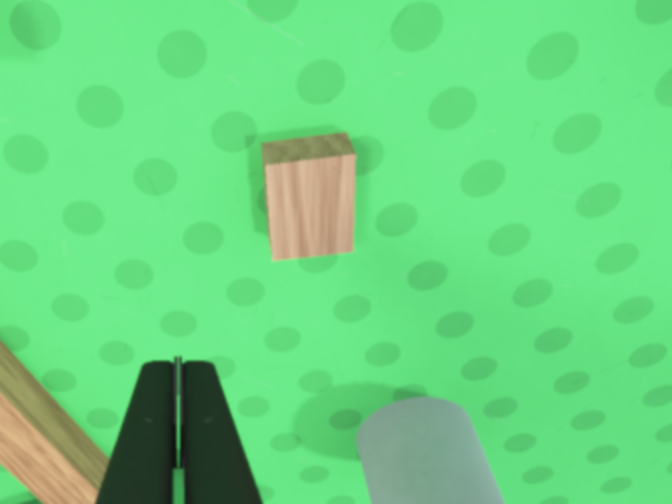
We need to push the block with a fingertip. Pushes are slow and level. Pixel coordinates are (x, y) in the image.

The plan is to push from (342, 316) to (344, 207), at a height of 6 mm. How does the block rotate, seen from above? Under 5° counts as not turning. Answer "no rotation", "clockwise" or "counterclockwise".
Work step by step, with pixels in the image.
In the image, it goes mostly up.
The center of mass is at (308, 198).
The push's line passes right of the center of mass.
Pushing up, right of the center of mass, turns it counterclockwise.
Answer: counterclockwise
